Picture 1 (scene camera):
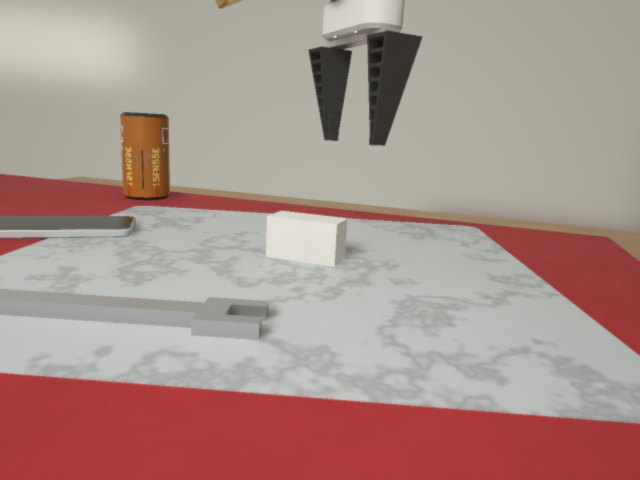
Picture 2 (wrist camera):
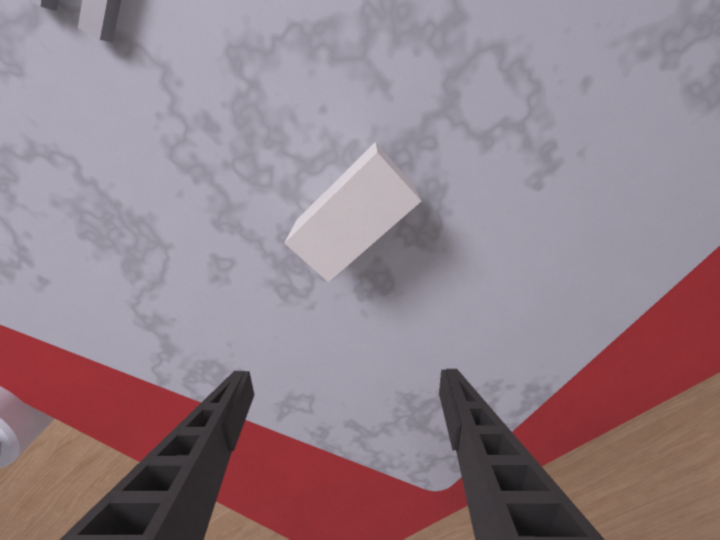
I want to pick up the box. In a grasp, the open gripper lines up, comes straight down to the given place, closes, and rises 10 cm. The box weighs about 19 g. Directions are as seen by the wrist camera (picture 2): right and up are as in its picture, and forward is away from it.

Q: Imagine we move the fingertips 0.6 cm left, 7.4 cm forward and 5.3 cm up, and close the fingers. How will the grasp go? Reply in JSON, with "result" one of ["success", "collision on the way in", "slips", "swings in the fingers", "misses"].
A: {"result": "slips"}

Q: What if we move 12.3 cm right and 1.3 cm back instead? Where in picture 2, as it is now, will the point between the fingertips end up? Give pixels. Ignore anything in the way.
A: (698, 394)

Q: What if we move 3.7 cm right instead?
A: (442, 381)
